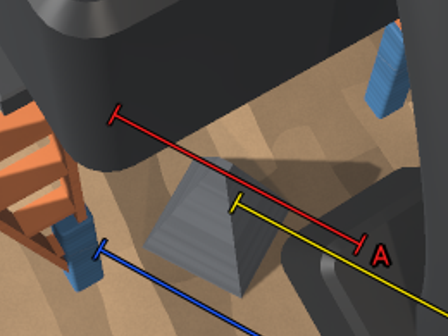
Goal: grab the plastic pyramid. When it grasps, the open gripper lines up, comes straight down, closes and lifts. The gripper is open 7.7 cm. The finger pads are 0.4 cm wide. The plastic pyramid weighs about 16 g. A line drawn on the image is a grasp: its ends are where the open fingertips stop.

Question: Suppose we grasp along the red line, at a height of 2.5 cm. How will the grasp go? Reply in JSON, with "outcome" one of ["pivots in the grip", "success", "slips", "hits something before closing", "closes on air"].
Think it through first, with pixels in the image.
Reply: Open fingertips: (114, 114) and (360, 244)
Way in: clear.
The fingers overlap it by 1.4 cm from their tips.
Width at the pads: 1.5 cm
Once gripped, the pads press on it about 15° from head-on.
Weight: about 16 g
Center of mass: (218, 210), 0.6 cm horizontally from the middle of where it's gripped
The pads can hold that.
Answer: {"outcome": "success"}
